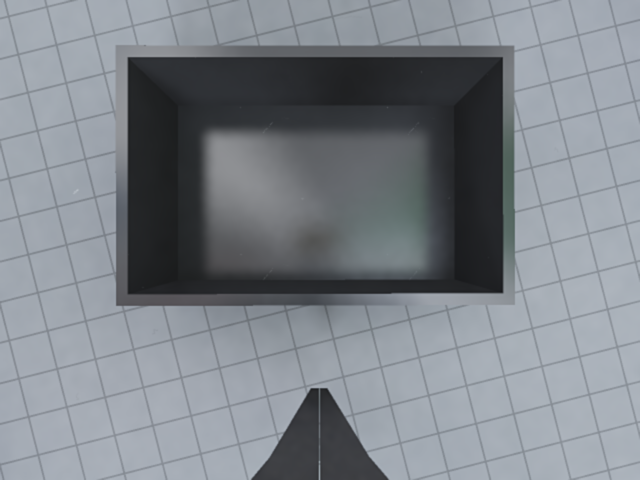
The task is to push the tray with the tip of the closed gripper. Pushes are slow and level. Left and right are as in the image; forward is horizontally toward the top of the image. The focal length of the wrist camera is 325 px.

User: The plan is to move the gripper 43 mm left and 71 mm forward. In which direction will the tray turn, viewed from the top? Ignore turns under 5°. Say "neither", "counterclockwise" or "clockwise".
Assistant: clockwise

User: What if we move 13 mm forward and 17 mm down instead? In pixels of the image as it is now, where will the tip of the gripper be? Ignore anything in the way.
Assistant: (319, 352)

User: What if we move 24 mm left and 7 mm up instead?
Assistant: (259, 405)
